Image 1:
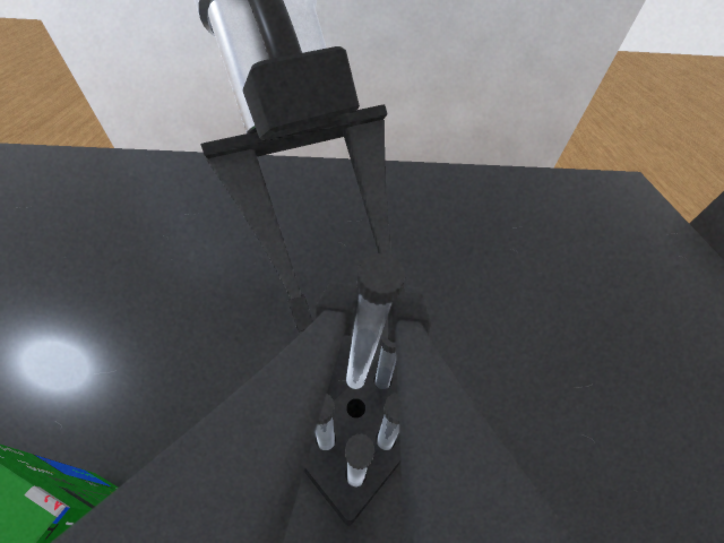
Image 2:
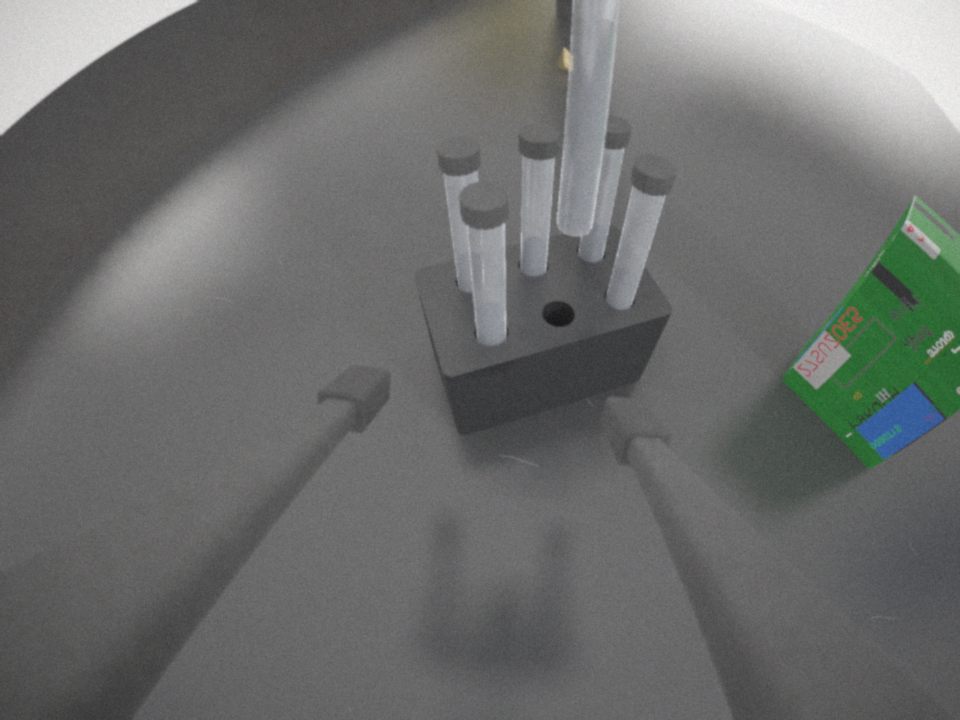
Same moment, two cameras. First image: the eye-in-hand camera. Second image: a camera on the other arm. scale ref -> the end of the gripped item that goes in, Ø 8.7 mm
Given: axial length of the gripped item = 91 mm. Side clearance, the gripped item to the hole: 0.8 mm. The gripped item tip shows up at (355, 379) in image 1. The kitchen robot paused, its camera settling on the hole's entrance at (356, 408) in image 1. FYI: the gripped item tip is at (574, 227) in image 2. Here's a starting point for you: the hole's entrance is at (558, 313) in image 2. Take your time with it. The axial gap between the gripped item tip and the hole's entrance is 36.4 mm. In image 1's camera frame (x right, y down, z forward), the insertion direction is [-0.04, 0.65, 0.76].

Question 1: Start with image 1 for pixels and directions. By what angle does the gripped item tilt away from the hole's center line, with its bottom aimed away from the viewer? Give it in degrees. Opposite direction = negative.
7

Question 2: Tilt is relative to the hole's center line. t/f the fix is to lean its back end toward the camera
false

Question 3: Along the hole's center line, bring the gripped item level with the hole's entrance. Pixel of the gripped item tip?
(353, 406)

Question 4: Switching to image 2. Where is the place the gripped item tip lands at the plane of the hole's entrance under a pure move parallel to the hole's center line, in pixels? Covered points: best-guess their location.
(560, 317)

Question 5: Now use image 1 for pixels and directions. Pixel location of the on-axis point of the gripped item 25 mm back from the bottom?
(359, 362)

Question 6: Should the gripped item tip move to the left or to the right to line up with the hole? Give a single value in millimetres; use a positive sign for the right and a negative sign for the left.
1

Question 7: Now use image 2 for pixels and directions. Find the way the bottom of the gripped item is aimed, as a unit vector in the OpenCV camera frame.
[0.02, 0.64, 0.77]

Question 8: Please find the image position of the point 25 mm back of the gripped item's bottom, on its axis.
(584, 133)

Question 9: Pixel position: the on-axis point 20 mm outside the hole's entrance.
(564, 268)

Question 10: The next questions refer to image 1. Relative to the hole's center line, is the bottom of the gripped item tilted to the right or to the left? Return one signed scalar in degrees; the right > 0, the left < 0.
-3

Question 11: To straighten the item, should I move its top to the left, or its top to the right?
Top to the left
